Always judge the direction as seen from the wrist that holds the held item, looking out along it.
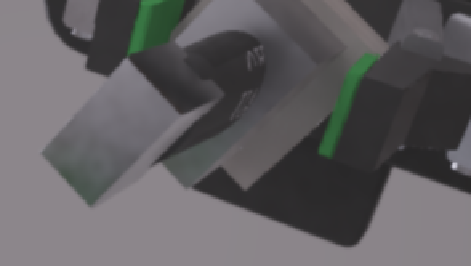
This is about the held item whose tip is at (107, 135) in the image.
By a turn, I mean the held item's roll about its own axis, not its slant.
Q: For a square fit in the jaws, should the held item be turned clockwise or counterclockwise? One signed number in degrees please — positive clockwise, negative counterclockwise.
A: 26.8
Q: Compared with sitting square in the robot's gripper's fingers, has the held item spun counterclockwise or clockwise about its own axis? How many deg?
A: Counterclockwise, 26.8°
